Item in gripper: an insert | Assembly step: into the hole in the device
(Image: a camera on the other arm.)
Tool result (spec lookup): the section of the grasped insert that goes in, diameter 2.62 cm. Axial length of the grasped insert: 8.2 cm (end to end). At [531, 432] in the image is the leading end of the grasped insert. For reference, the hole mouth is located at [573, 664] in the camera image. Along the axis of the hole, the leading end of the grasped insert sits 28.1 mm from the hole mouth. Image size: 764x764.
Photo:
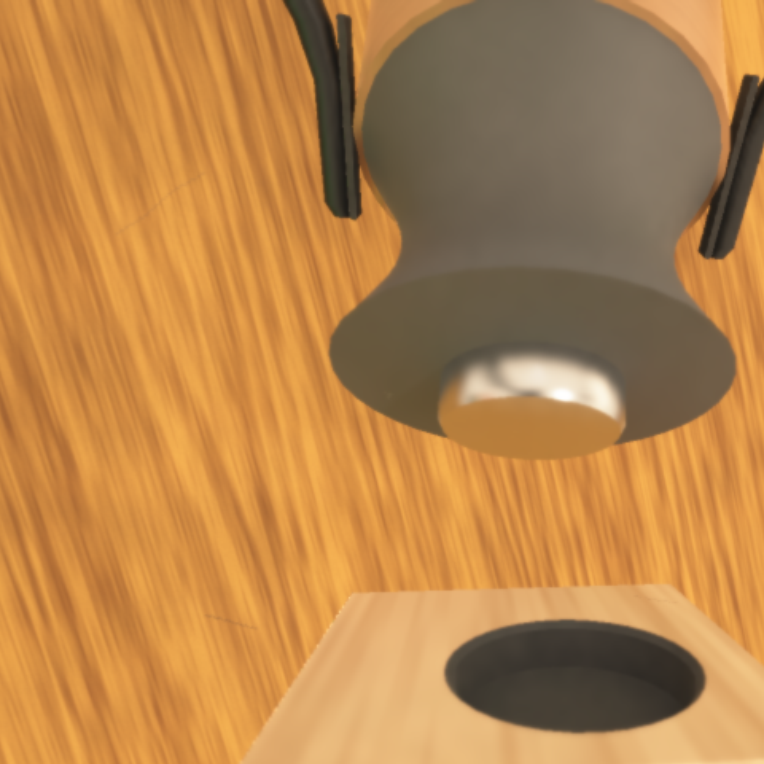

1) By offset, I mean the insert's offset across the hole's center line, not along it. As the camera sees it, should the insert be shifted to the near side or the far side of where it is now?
the near side
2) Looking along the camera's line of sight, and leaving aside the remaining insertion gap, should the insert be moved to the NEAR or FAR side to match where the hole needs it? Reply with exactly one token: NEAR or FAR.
NEAR
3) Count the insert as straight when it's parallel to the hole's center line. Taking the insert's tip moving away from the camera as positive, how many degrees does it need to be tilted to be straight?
22.7°
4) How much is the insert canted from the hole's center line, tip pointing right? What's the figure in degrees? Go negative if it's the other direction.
-1.1
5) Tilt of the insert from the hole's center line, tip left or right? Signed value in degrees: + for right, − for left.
-1.1
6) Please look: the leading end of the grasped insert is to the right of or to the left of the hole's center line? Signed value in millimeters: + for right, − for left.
-5.8
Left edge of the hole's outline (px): [454, 662]
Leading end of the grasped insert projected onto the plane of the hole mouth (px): [530, 626]
